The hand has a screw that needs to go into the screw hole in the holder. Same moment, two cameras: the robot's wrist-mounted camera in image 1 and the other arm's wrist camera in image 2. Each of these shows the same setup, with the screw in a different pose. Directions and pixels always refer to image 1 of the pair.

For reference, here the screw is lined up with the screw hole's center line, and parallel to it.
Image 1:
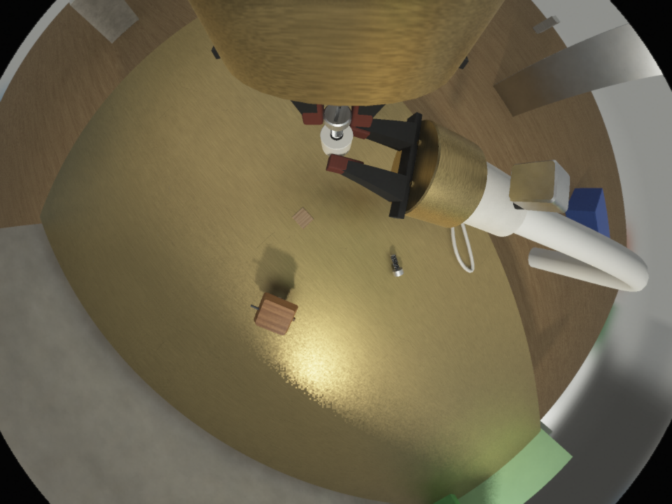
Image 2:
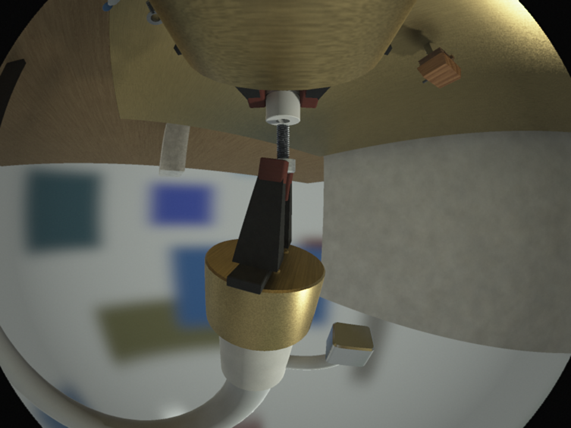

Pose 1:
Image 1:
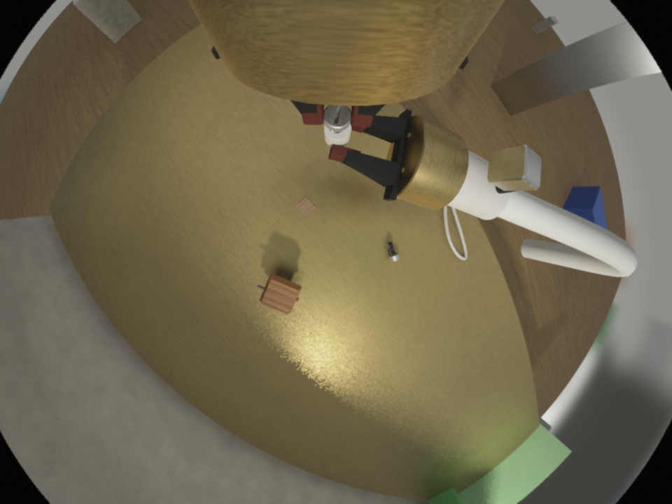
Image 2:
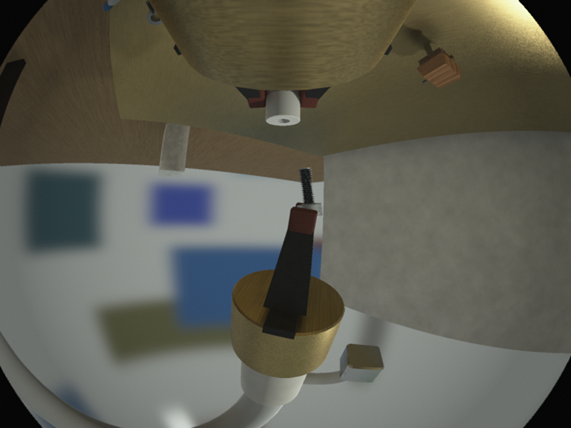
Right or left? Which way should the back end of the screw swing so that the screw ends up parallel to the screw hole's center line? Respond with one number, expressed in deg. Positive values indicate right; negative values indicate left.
-2

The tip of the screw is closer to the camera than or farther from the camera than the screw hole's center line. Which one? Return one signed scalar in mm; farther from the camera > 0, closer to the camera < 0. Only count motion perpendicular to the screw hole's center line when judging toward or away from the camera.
-13.3

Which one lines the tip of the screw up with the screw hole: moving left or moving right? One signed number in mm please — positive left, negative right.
-1.4

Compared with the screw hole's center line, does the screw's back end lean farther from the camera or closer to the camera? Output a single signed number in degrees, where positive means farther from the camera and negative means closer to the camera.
-7

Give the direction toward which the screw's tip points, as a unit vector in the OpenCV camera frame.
[-0.03, -0.28, 0.96]

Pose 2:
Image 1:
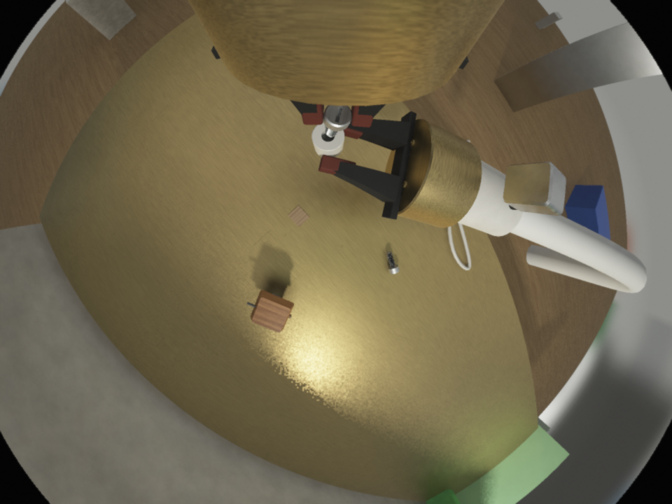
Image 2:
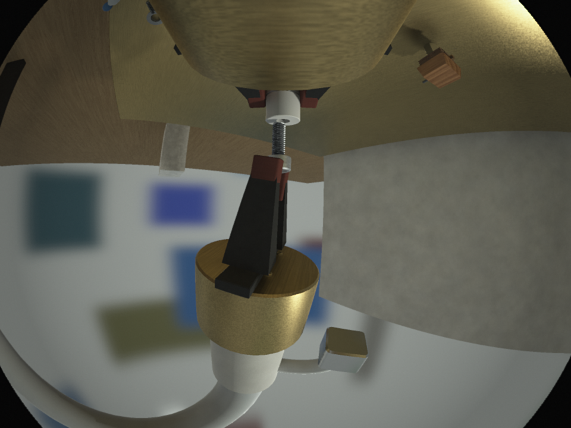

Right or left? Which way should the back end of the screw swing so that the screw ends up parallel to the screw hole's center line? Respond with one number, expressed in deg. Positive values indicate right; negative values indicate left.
-8

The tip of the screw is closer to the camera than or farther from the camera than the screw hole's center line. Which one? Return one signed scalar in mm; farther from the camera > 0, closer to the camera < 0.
+1.9

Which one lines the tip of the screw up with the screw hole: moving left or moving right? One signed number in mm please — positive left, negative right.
+2.0

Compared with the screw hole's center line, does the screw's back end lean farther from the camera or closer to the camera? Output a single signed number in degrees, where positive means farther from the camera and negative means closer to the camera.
-1

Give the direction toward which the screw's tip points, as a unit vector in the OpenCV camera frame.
[-0.14, -0.19, 0.97]

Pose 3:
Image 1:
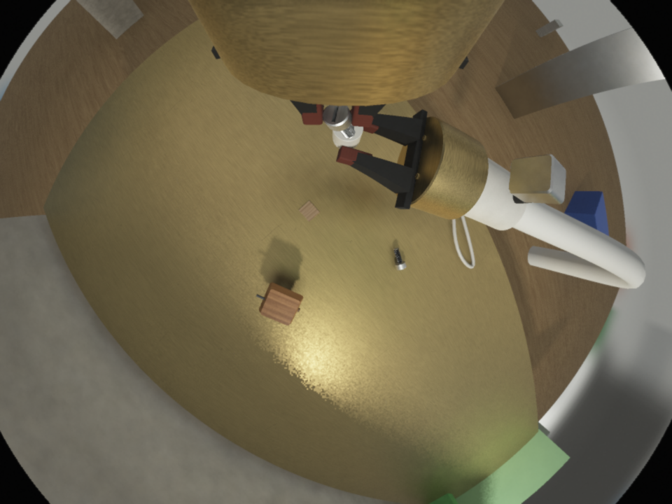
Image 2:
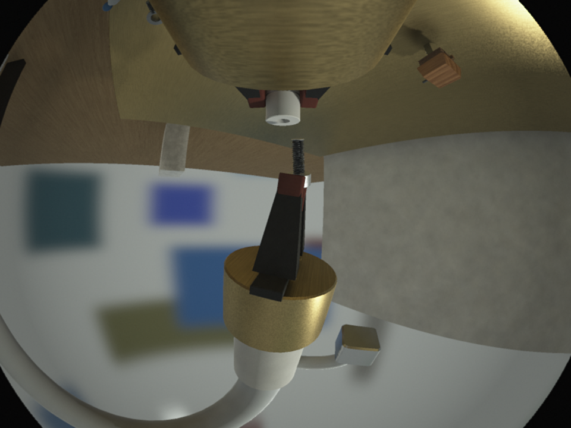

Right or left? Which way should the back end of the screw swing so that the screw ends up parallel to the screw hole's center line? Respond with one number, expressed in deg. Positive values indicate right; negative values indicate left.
+18

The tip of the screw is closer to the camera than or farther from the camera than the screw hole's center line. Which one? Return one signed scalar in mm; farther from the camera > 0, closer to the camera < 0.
-9.1

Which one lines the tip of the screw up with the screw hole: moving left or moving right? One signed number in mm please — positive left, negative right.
+1.6

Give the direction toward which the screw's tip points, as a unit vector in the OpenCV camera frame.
[0.31, -0.12, 0.94]
